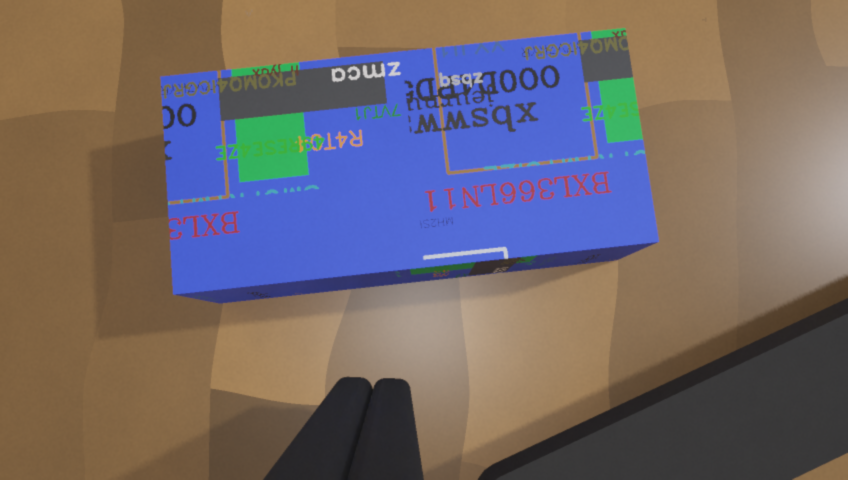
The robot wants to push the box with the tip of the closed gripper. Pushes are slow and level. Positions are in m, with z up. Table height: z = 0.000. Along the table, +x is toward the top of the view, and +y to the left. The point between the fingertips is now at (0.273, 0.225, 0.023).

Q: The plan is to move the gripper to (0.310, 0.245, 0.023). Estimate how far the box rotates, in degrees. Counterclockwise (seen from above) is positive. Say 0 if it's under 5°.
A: -22

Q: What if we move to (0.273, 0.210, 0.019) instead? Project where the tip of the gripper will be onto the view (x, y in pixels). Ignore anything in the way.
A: (451, 407)

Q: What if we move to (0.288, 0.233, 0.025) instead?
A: (330, 331)

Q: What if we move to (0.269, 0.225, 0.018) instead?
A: (374, 426)

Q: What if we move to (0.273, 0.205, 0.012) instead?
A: (474, 404)

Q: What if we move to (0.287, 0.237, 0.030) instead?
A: (305, 334)
